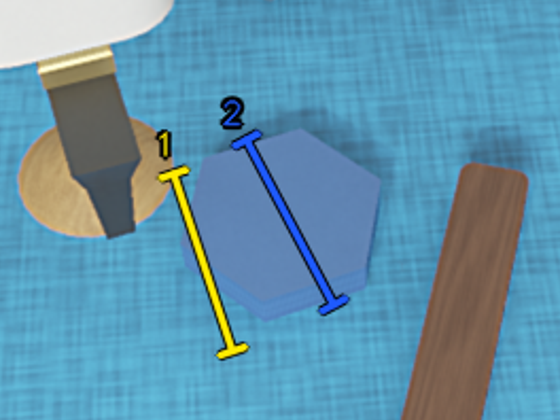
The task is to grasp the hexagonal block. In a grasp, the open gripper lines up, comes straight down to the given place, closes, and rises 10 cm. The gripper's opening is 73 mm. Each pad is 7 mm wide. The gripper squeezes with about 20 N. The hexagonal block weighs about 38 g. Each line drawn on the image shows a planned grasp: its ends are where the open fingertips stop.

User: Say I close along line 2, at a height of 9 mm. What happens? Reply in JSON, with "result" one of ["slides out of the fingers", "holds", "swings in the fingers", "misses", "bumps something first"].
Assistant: {"result": "holds"}
